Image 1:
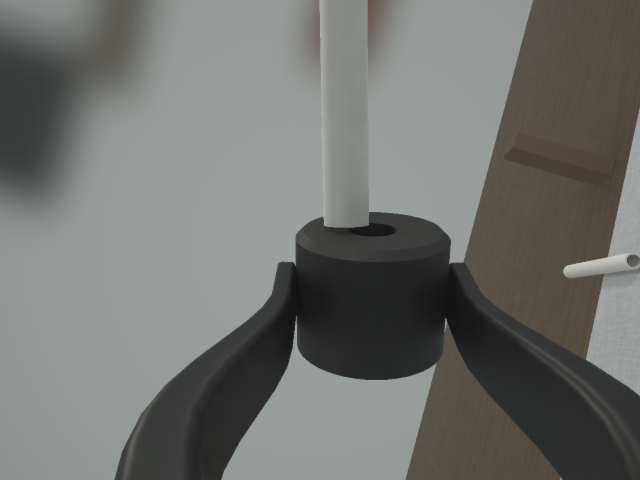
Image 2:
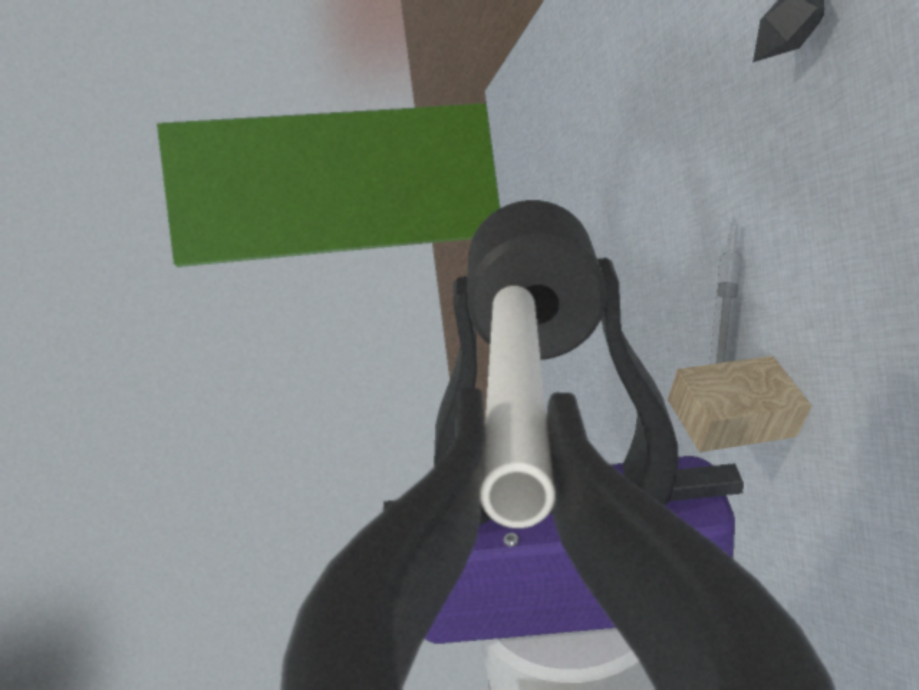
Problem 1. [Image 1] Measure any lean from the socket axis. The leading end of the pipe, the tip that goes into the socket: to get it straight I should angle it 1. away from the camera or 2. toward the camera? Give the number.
1
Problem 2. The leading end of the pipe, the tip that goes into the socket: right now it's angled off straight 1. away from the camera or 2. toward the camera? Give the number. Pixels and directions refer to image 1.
2
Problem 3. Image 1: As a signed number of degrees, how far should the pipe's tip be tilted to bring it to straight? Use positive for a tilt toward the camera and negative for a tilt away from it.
-9°
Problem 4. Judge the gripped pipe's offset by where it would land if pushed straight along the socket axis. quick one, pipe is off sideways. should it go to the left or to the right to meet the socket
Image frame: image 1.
to the right
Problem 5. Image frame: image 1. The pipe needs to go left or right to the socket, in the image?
Right
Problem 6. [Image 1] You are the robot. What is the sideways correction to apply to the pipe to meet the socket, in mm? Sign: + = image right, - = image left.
+6.3 mm
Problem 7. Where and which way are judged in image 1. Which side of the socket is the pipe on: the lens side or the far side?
the far side
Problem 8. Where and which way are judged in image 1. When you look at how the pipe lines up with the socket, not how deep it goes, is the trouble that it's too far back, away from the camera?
Yes
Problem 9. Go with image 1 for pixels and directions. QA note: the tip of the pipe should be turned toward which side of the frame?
Left
